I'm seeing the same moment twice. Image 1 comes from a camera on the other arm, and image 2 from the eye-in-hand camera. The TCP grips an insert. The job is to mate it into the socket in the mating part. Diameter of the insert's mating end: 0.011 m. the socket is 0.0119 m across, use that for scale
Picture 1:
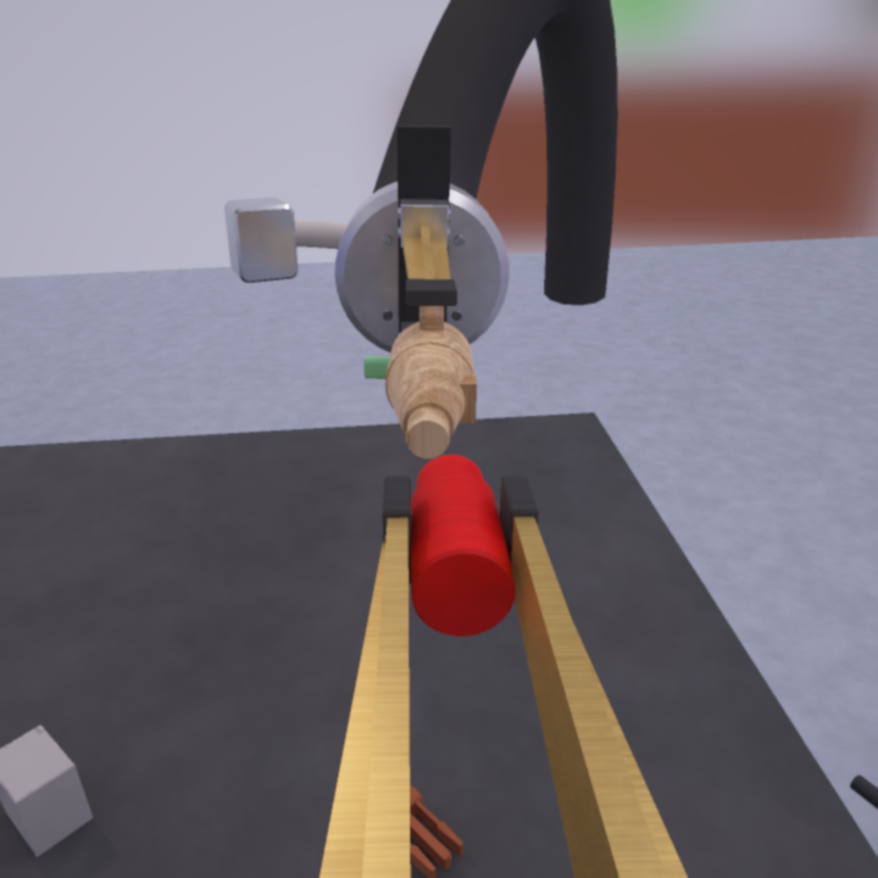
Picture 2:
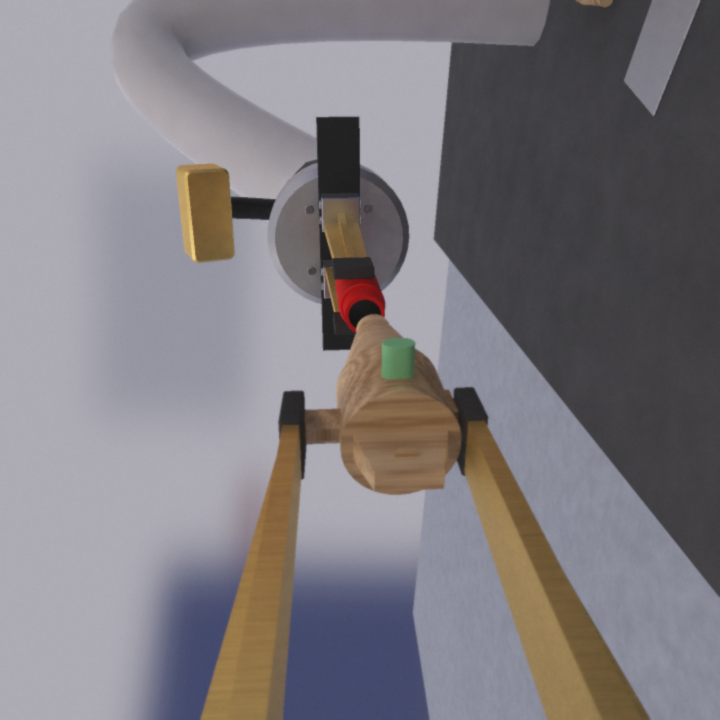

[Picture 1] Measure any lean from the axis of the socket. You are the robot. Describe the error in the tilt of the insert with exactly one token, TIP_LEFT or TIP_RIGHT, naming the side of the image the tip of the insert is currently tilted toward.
TIP_LEFT

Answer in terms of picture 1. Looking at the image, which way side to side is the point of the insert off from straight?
Left

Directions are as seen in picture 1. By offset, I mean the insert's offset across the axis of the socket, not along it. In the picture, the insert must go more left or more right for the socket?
More right

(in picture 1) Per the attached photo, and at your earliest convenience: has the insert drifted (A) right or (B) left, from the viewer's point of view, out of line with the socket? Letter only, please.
B
